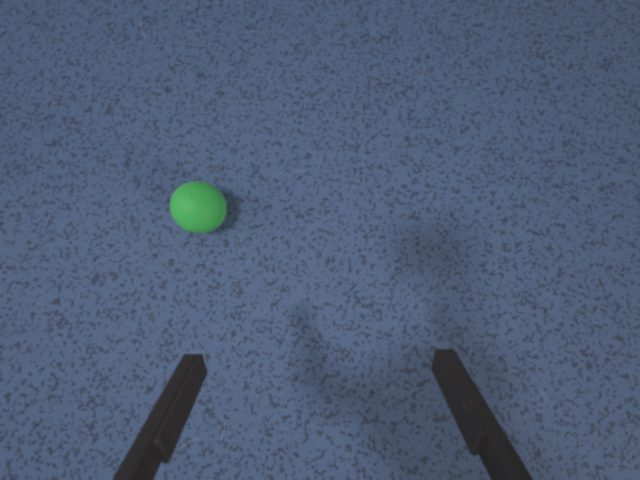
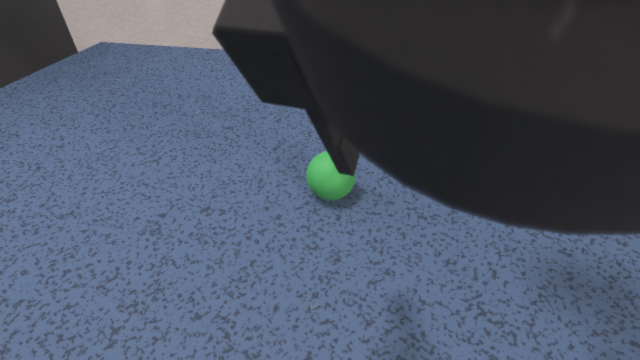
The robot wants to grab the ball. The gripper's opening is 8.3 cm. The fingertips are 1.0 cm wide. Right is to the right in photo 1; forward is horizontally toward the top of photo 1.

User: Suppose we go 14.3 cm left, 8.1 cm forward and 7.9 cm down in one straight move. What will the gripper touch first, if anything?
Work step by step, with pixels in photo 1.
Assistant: Path of the gripper's tip: (319, 360) to (121, 211)
Height above the table: 9.4 cm to 1.4 cm
After 15.2 cm, a finger hits the ball at (201, 217).
Answer: The ball
